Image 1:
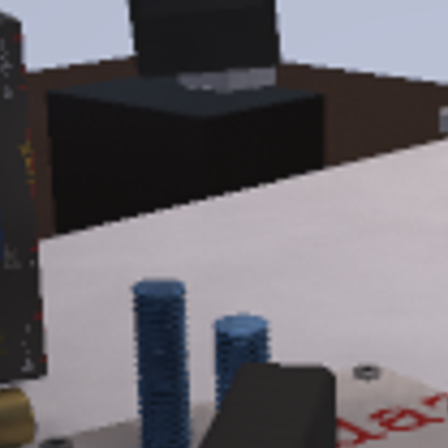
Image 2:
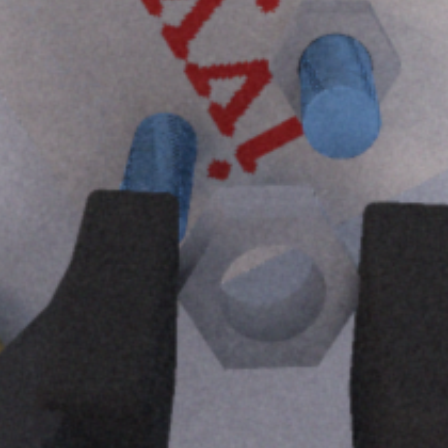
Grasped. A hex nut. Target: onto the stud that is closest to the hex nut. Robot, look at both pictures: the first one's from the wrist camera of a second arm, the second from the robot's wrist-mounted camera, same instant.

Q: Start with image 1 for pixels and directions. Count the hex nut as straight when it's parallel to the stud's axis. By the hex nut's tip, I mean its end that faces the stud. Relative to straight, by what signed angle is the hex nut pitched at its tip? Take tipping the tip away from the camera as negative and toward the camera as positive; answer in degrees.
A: -7°
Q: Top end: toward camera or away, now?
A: toward
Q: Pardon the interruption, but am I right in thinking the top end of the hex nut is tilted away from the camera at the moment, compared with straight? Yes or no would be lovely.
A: No
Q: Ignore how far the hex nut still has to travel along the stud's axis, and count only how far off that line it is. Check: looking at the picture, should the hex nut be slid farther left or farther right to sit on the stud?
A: Farther right
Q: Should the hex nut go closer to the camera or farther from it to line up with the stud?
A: Closer
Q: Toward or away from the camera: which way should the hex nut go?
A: Toward the camera
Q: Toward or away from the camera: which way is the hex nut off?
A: Away from the camera
